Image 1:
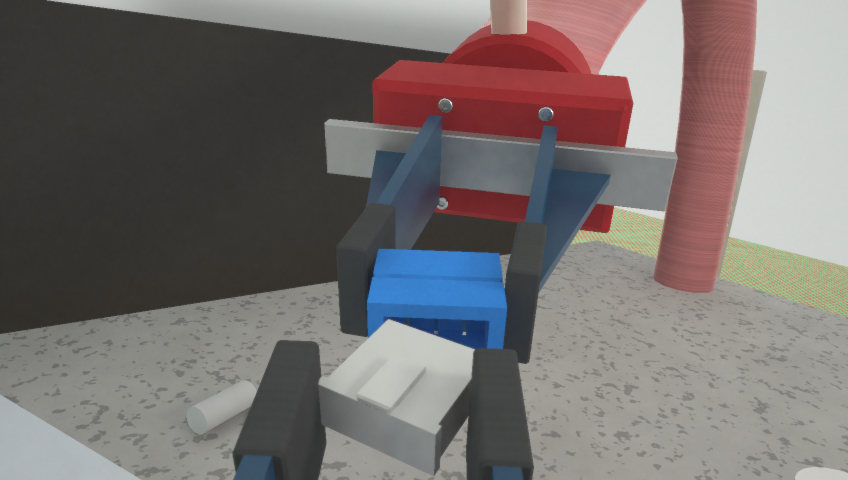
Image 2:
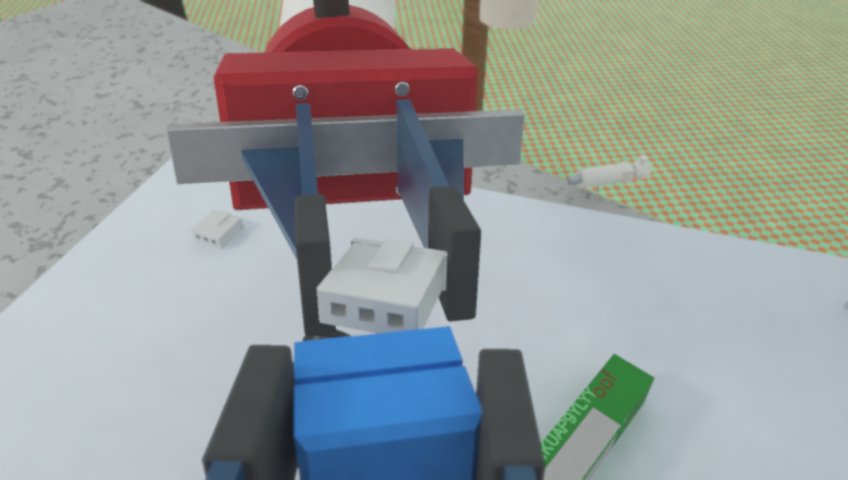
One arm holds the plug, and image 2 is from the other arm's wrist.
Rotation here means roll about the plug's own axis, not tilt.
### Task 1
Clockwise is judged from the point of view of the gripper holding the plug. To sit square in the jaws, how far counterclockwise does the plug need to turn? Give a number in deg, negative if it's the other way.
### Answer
-0.1
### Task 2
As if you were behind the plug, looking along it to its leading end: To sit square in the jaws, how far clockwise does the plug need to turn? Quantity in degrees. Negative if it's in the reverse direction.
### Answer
0.1
